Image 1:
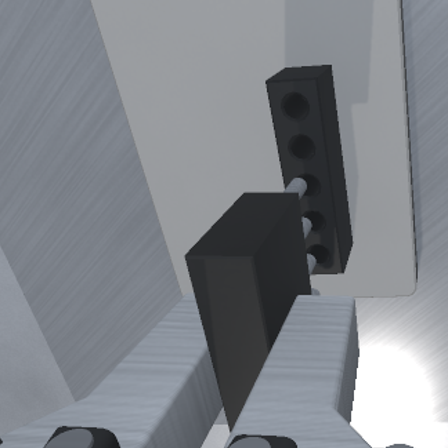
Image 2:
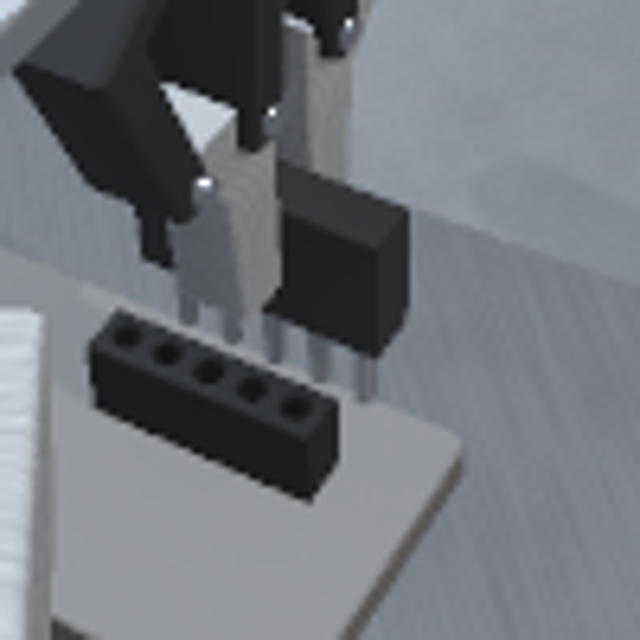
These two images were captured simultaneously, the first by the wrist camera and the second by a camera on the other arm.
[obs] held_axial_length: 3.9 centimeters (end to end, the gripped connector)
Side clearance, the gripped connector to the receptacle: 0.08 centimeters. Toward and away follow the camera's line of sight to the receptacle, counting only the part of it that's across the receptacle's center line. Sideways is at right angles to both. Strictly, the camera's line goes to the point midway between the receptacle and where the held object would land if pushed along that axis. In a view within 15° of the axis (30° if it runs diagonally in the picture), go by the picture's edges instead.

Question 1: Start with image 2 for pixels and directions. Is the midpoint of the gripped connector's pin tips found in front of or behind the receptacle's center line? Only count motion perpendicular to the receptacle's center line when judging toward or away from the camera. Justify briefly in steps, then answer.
Image 2: leading end at (275, 357), receptacle at (209, 371)
Image 1: leading end at (308, 260), receptacle at (307, 186)
Let g be the gap along the axis, d the offset away from image 2's camera, and s the offset to the right in image 2
s ≈ 10.6 mm
In image 2 it looks 1.5 mm out along the axis: 0.66 g + 0.75 d - 0.02 s = 1.5
In image 1 it looks 12.8 mm out along the axis: 0.39 g - 0.86 d + 0.32 s = 12.8
Solving: g = 9.9 mm, d = -6.4 mm
Answer: In front
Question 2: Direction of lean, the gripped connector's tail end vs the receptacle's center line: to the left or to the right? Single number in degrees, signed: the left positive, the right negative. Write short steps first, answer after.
Leading end at (275, 357)
10 mm back along its center line: (272, 314)
If it were straight, that would be at (273, 313)
The difference has a component of 1.2 px to the left
At about 6.61 px/mm, that's 1.2 / 6.61 = 0.2 mm
Its tail end leans asin(0.2 / 10) = 1° that way, so its leading end points to the right
Answer: 1
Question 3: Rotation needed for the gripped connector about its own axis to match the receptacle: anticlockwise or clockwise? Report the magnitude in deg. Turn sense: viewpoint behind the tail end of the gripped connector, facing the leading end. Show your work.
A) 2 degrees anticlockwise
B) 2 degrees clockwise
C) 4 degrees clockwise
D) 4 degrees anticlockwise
Across its leading end, its midline runs from (182, 315) to (374, 400)
Matched to the receptacle, that would run from (180, 318) to (376, 398)
So it's rolled about 2° clockwise
Answer: A
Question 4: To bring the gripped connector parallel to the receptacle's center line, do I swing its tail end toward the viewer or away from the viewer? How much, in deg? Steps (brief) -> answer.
Leading end at (275, 357)
10 mm back along its center line: (272, 314)
If it were straight, that would be at (273, 313)
The difference has a component of 1.3 px toward the viewer
At about 4.79 px/mm, that's 1.3 / 4.79 = 0.3 mm
Its tail end leans asin(0.3 / 10) = 2° that way, so its leading end points away from the viewer
Answer: Away, 2 degrees
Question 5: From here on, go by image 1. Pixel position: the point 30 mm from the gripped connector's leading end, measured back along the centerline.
(264, 347)
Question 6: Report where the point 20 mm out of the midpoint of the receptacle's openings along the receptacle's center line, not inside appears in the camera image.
(285, 224)
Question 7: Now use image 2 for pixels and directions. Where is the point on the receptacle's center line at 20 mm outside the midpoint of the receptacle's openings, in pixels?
(203, 285)
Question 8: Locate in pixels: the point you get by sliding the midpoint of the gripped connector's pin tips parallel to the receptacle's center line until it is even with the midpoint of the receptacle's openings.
(276, 397)
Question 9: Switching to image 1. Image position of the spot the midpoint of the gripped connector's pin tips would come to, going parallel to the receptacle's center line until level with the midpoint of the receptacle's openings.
(317, 240)
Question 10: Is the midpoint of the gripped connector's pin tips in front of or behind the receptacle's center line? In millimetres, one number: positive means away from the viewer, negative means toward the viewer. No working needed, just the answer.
10.3
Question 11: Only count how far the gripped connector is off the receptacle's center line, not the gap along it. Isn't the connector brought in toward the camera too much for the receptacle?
No
